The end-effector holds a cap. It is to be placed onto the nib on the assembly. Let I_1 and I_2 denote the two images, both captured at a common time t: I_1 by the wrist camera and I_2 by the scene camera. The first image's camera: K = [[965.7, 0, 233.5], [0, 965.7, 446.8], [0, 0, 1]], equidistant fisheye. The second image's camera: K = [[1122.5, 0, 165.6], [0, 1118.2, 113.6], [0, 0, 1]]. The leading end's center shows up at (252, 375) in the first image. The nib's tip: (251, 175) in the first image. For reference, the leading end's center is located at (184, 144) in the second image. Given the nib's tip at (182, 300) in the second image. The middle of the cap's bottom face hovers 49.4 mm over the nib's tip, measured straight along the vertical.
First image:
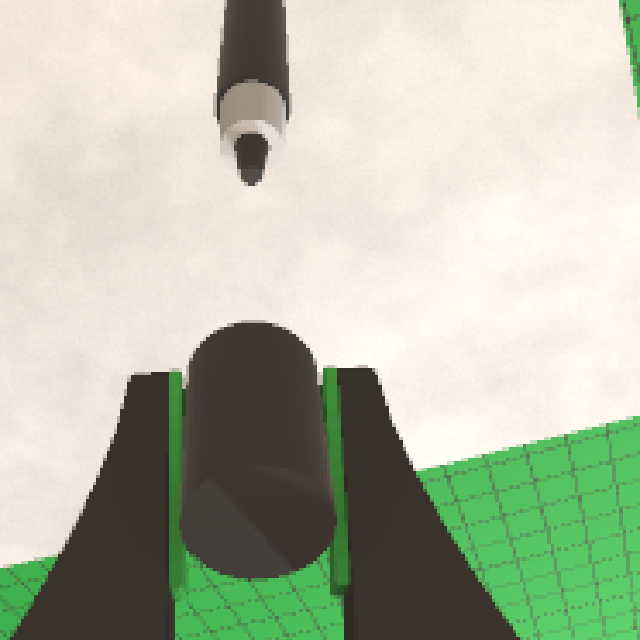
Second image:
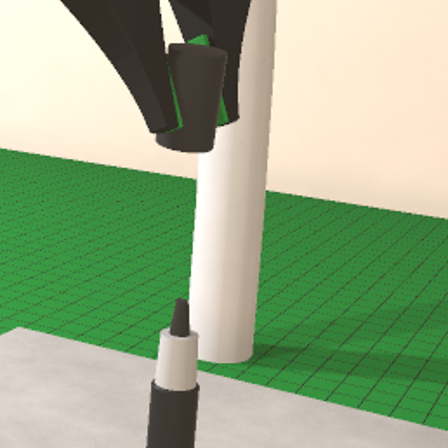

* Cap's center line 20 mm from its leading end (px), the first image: (255, 467)
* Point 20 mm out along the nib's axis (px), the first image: (249, 236)
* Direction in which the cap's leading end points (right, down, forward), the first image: [-0.01, -0.63, 0.78]
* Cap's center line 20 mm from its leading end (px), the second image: (193, 82)
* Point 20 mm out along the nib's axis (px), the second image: (187, 239)
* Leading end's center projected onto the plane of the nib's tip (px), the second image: (171, 297)
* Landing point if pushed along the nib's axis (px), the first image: (255, 196)
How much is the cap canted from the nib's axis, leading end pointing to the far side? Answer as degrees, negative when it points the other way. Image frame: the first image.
7
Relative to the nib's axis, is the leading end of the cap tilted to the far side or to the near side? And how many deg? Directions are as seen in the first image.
7 deg to the far side
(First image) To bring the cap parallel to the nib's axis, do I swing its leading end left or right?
Right
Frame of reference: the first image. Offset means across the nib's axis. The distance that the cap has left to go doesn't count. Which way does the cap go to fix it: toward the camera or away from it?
Toward the camera, 4.2 mm.
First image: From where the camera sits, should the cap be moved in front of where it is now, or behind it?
in front
